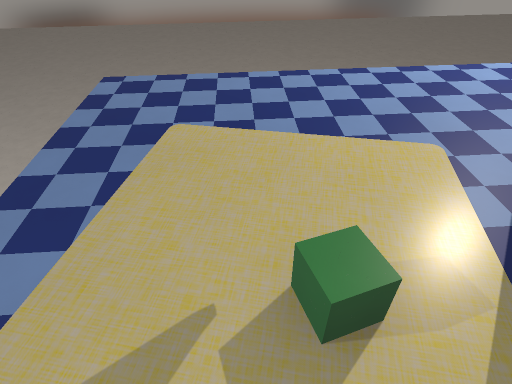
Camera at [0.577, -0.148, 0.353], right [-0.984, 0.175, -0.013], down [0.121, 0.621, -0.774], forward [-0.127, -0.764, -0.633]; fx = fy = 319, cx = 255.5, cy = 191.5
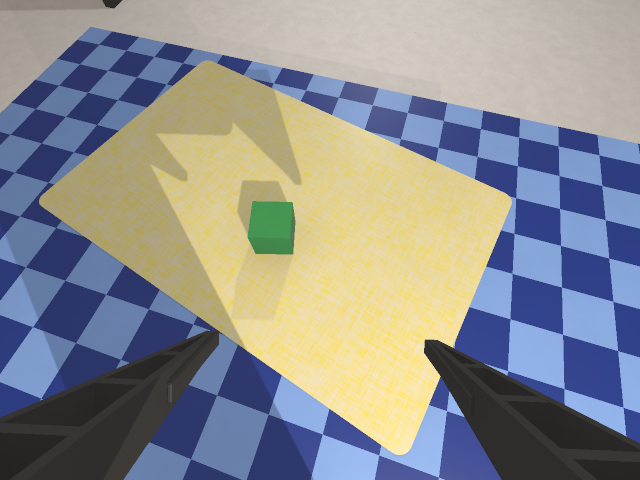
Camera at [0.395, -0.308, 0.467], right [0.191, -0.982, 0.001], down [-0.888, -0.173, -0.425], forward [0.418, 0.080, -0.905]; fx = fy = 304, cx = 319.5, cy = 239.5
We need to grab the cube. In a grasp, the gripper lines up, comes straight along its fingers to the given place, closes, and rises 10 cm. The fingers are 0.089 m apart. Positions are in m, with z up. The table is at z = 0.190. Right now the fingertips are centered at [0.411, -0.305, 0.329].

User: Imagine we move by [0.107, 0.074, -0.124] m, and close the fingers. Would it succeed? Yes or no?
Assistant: Yes

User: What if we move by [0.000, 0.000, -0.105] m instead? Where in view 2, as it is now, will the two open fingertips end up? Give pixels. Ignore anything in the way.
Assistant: [261, 356] and [380, 361]

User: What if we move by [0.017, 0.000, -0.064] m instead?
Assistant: [257, 324] and [394, 330]

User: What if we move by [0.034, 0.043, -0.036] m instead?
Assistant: [188, 273] and [335, 279]

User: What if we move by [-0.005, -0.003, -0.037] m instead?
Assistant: [241, 356] and [407, 363]
